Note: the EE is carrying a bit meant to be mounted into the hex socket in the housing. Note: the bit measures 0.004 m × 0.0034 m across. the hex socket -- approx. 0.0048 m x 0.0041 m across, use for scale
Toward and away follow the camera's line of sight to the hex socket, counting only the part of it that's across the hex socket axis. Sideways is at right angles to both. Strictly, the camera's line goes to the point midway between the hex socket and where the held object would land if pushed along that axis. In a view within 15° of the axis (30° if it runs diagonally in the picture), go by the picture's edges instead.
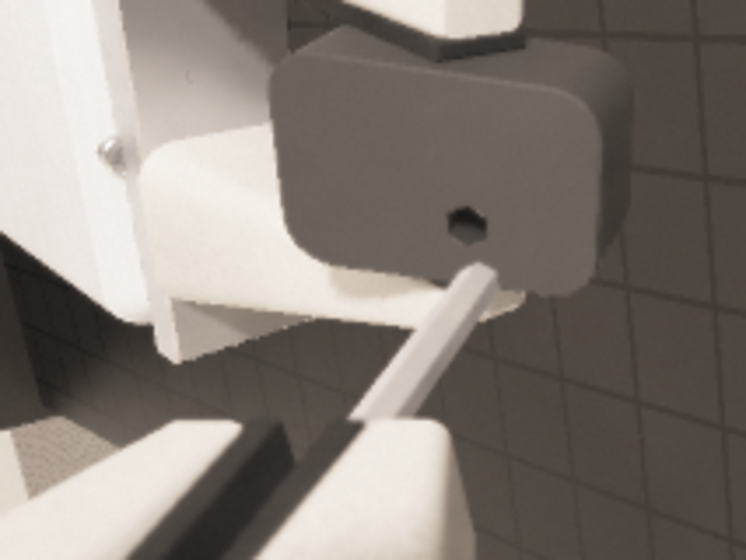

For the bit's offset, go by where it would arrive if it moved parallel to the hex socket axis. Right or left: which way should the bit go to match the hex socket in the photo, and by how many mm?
Left, 4.2 mm

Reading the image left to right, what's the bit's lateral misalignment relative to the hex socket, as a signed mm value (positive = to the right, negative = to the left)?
+4.2 mm

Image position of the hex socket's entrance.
(466, 227)

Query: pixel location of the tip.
(481, 279)

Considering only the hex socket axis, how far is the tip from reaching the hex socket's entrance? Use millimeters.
10.4 mm

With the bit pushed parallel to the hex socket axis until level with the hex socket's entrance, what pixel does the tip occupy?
(512, 236)

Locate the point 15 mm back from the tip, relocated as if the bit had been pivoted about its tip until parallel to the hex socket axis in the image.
(424, 355)

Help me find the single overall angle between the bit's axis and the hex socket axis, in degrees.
0.8
